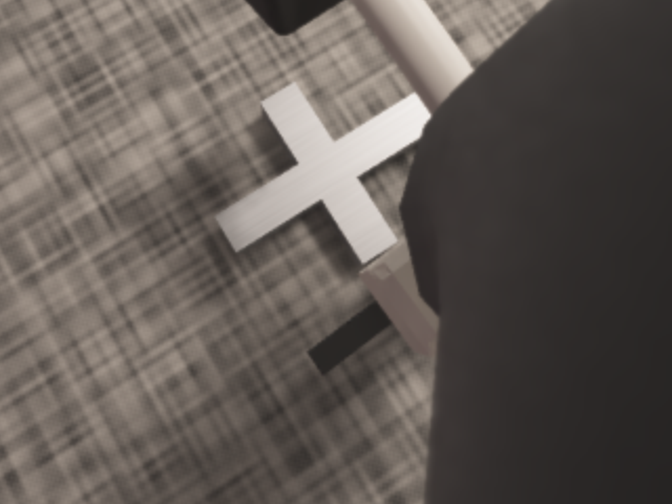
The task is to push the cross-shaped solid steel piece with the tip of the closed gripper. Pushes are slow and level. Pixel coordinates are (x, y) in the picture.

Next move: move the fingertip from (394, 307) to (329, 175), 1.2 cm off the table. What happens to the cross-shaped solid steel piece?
It slides along with almost no turn.
